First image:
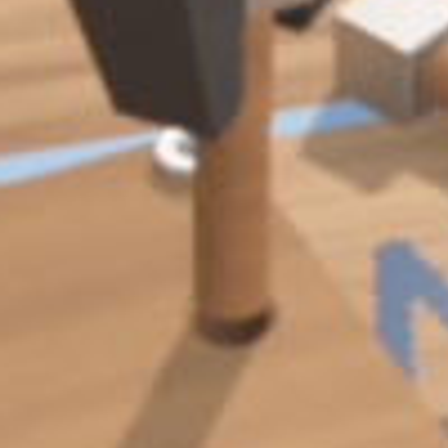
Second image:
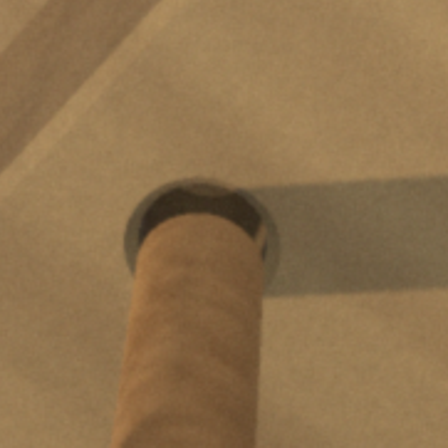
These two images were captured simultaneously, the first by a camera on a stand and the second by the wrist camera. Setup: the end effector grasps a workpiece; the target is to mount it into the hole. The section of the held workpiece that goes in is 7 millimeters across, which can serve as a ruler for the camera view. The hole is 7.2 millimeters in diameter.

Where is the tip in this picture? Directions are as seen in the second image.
[200, 269]
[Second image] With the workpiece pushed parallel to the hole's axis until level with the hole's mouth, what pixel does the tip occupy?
[202, 246]
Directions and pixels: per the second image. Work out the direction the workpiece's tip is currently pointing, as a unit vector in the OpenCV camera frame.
[0.12, -0.32, 0.94]
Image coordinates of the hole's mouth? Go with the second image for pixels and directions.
[201, 247]
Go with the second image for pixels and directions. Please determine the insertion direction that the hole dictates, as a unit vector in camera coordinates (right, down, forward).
[0.12, -0.32, 0.94]
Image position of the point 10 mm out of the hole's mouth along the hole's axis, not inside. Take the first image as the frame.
[230, 230]
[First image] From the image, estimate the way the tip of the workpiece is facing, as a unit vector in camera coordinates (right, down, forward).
[-0.03, 0.76, 0.64]
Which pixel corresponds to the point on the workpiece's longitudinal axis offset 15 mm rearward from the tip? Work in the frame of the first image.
[231, 164]
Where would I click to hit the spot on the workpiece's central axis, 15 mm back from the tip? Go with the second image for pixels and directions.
[185, 426]
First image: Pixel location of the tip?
[231, 293]
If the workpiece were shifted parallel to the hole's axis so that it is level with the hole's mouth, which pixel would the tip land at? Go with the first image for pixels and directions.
[231, 315]
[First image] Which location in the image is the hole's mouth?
[230, 314]
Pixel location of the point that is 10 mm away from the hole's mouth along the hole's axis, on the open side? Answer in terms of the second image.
[193, 344]
